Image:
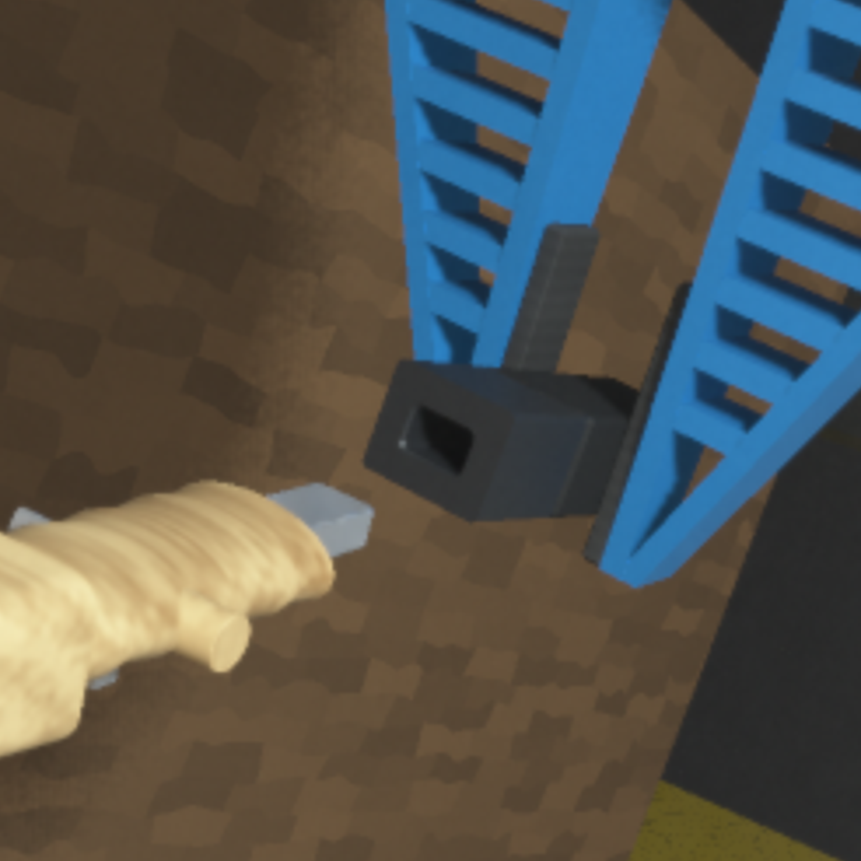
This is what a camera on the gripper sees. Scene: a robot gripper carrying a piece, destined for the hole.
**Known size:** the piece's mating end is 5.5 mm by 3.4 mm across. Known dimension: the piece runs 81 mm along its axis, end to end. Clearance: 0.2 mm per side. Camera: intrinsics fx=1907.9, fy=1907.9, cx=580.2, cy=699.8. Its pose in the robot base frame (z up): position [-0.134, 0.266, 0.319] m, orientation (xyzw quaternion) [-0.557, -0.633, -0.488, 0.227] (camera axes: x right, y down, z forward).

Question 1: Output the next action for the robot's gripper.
Swing the piece's back end 8° up in the image, pivoting on its leading end. Roll it 3° clockwise, as seen from its back end. Shift the piece 5.5 mm up in the image. Then push it straight in.
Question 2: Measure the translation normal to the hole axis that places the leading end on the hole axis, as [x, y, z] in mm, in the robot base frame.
[-5.3, -0.1, -1.6]
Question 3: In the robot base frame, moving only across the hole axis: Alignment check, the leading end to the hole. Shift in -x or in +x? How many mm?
5.3 mm -x
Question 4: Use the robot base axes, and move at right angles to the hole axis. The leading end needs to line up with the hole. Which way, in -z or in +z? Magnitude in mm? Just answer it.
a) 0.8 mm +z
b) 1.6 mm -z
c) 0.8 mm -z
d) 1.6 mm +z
b
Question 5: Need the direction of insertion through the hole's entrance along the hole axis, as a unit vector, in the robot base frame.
[0.00, 1.00, -0.04]
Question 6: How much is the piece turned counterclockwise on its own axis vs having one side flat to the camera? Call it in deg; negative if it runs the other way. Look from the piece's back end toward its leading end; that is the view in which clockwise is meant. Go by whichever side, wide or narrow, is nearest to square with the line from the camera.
-36
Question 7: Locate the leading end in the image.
[344, 513]
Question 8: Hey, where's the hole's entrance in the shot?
[436, 440]
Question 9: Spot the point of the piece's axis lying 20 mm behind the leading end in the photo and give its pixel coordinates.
[176, 564]
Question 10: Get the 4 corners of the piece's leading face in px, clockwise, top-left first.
[323, 484], [374, 507], [366, 541], [315, 519]
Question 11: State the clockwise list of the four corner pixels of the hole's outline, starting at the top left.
[416, 404], [473, 434], [457, 476], [400, 446]
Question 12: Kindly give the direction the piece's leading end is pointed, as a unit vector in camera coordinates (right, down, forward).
[0.45, -0.25, 0.86]
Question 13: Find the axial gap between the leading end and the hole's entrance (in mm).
13.4
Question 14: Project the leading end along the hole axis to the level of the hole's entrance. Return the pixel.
[436, 509]
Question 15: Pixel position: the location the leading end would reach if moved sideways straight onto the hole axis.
[344, 438]
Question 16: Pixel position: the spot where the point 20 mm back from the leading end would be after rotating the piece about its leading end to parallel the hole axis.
[174, 520]
